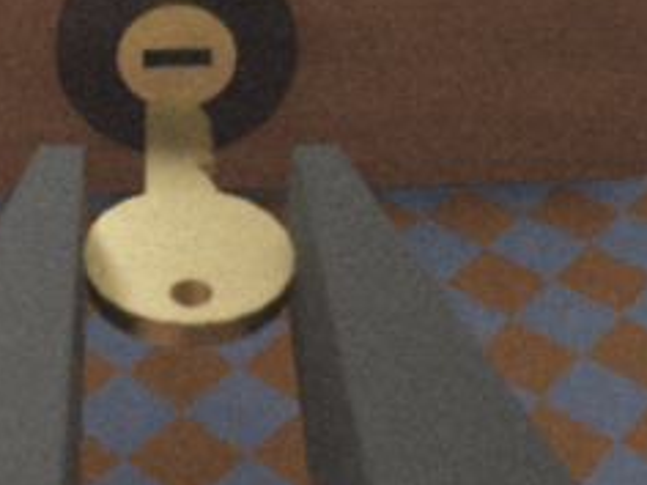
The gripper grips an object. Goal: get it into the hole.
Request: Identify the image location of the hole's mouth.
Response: (177, 57)
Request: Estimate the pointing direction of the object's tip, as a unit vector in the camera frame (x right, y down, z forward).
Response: [-0.02, -0.61, 0.79]
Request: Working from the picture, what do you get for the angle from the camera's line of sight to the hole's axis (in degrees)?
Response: 31°
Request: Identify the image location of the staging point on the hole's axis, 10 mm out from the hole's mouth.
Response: (179, 105)
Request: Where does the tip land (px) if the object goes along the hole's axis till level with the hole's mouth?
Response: (178, 61)
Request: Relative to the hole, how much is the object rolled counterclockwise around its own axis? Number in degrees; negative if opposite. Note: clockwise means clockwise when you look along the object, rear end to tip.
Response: -2
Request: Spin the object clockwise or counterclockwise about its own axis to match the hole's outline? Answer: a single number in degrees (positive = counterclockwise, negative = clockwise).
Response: 2
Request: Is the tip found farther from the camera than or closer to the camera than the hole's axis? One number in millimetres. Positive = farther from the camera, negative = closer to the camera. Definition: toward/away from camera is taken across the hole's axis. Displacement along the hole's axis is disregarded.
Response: 0.6
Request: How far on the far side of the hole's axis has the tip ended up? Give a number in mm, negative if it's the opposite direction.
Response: 0.6
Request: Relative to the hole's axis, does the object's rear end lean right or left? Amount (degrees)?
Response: 0°
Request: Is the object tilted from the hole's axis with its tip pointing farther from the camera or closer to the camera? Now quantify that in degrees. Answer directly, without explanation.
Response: farther, 1°
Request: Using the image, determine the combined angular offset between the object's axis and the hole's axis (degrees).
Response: 1°
